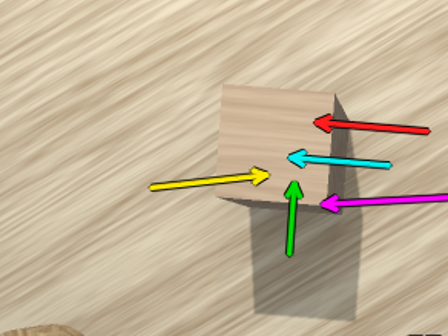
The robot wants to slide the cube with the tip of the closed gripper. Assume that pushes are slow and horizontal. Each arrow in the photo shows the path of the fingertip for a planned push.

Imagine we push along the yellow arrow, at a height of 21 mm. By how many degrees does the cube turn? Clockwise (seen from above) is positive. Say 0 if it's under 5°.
-27
